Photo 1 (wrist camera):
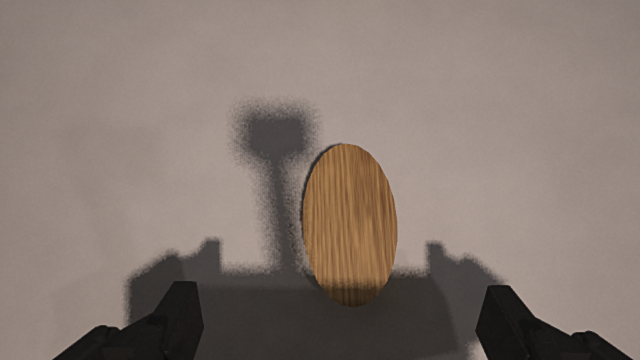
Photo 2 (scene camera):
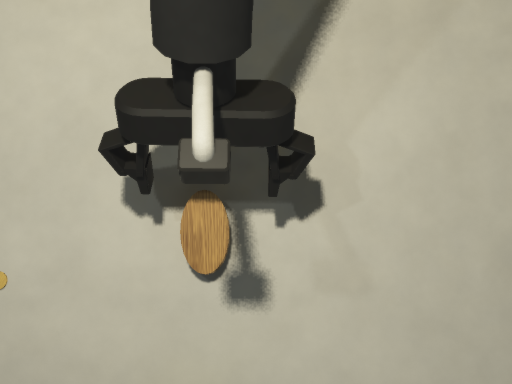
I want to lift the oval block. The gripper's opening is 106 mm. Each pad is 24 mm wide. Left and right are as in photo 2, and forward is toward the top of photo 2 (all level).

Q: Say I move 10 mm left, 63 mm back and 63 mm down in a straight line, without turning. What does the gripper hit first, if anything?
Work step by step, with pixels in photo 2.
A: Path of the gripper's tip: [209, 187] to [203, 259]
Height above the table: 64 mm to 0 mm
After 80 mm, a finger hits the table at [265, 244].
Answer: The table
